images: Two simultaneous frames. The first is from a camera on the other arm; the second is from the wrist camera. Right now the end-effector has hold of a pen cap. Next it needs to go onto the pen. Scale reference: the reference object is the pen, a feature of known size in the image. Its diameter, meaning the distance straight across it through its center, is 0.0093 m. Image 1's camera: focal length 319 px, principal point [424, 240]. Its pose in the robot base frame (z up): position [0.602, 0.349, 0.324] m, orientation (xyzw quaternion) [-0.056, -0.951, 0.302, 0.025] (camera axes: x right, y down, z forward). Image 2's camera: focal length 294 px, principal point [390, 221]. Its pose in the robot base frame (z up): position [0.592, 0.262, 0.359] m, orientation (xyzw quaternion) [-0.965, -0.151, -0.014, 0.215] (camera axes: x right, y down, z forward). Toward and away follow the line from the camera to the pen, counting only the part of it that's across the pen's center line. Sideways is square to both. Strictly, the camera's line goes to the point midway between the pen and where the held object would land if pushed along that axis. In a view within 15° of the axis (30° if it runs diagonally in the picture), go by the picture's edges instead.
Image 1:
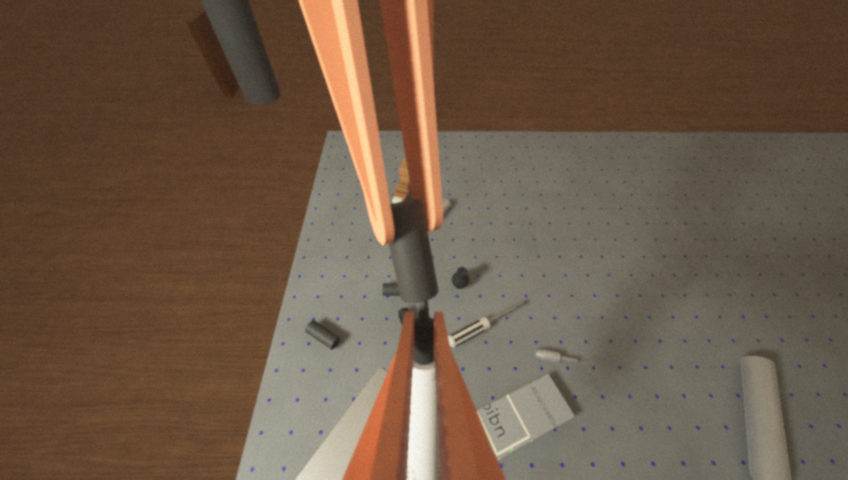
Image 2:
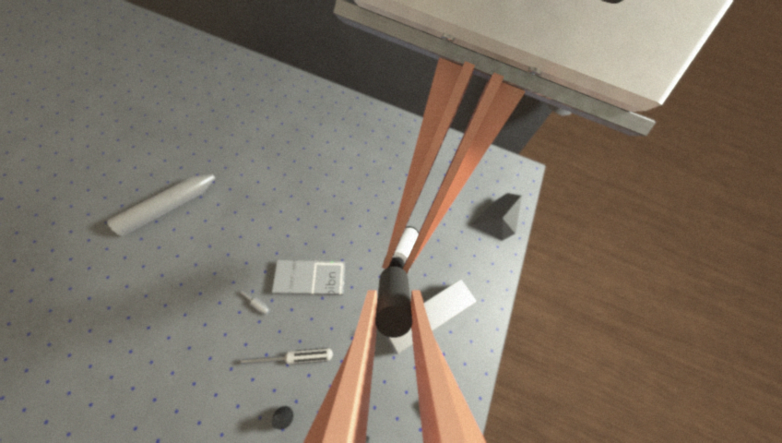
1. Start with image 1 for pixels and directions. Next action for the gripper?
Swing the pen cap's rear end 11 degrees to the right and 3 degrees nearer to the camera, pivoting on its leading end. Shift the pen cap 0.15 cm to the right and 0.30 cm further from the camera. Then guide it straight on.
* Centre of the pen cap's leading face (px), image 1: [419, 294]
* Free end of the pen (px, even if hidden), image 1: [424, 296]
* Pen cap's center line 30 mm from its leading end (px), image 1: [403, 214]
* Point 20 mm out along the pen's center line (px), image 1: [424, 246]
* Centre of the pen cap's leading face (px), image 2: [393, 279]
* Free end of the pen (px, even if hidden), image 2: [389, 281]
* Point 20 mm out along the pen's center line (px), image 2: [381, 298]
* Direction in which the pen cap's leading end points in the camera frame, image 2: [0.01, -0.29, 0.96]
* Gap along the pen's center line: 0.25 cm
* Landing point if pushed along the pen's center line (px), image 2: [394, 277]
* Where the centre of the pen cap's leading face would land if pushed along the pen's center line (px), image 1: [419, 300]
